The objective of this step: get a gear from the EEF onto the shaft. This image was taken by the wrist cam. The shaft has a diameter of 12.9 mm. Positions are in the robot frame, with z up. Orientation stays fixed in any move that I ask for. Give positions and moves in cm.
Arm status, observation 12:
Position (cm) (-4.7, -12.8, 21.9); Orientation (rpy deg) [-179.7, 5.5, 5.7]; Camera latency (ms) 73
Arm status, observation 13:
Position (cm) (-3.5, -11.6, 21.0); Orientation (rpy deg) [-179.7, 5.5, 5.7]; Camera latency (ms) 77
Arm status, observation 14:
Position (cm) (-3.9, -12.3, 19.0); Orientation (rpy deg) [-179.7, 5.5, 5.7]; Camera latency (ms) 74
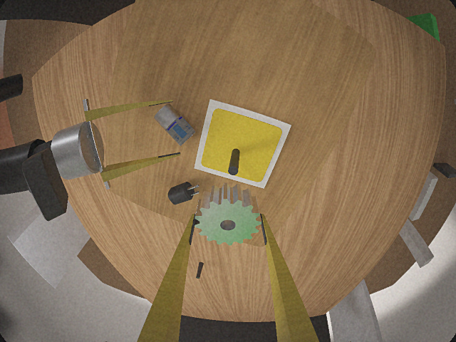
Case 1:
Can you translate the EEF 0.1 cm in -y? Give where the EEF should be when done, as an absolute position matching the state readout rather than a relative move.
(-3.9, -12.4, 19.0)

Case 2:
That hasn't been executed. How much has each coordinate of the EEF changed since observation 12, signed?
(0.8, 0.5, -2.9)

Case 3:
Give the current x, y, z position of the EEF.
(-3.9, -12.3, 19.0)
